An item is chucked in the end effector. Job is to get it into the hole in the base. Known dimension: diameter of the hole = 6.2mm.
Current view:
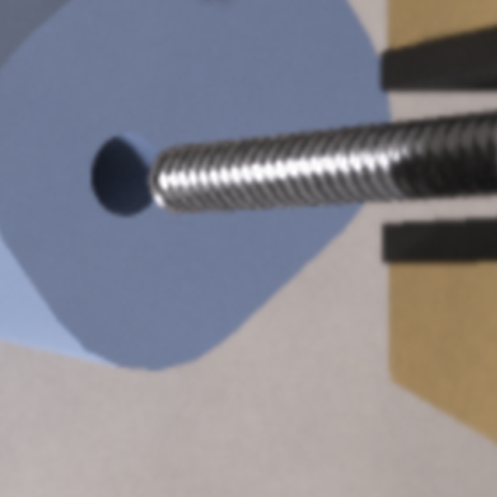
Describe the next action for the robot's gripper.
Tilt the item's back end 5 degrees down in the image and 3 degrees closer to the camera, pivoting on its tip. Move the item 1.1 mm farther from the camera. Then guide it straight in.
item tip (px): x=175, y=179
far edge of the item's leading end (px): x=203, y=181
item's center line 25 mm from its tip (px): x=431, y=158
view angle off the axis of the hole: 32 degrees
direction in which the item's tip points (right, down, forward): [-0.40, -0.01, 0.92]
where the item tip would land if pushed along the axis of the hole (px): x=114, y=176
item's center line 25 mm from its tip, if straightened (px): x=413, y=193
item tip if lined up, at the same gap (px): x=188, y=178
